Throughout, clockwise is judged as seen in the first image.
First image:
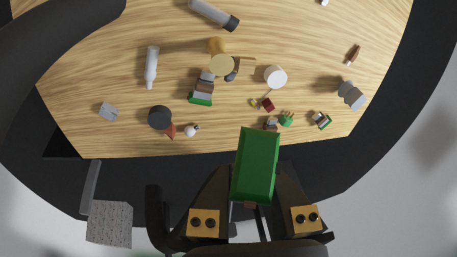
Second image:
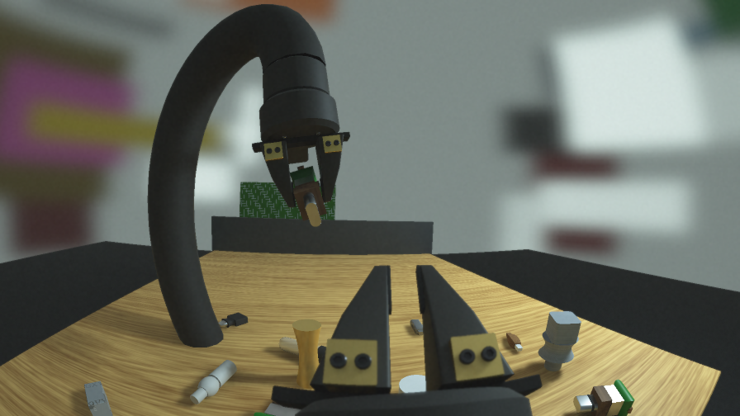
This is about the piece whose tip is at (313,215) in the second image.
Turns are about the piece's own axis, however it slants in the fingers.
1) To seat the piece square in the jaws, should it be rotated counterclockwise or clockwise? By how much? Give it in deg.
10 deg counterclockwise
